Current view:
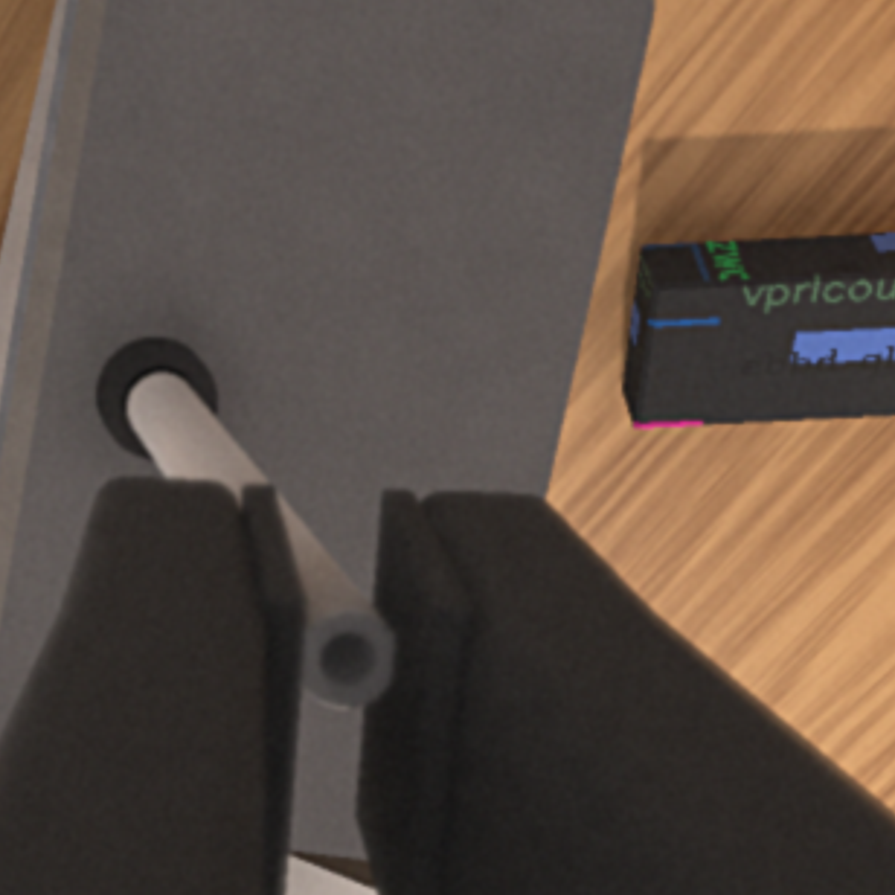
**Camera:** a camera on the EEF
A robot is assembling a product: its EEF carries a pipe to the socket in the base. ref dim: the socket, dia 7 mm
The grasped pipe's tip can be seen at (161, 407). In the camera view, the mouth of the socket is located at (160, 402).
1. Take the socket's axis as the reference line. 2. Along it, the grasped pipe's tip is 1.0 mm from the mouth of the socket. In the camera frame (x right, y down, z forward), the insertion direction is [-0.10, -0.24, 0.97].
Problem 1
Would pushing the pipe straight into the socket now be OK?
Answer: Yes. It's lined up and straight, so guide it straight in.
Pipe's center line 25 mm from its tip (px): (204, 465)
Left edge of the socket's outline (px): (123, 403)
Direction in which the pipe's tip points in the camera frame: [-0.10, -0.24, 0.96]
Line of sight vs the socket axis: 14°
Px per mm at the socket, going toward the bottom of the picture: 10.4
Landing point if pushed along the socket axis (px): (159, 404)
